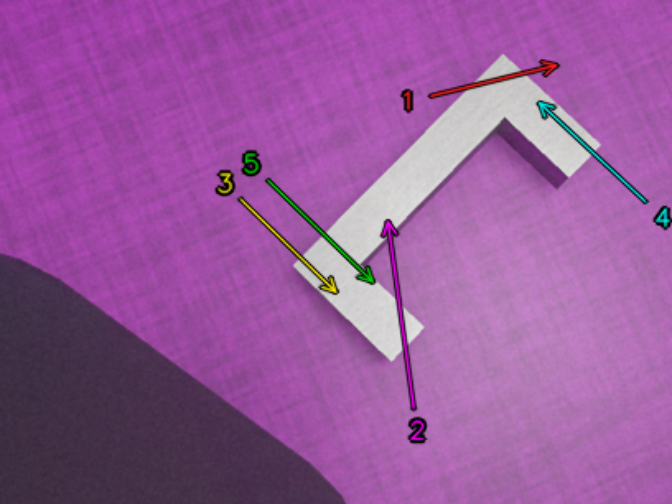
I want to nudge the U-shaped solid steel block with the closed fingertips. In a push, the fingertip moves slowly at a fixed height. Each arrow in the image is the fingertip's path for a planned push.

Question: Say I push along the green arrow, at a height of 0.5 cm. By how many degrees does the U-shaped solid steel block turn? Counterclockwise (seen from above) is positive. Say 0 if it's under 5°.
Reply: 23
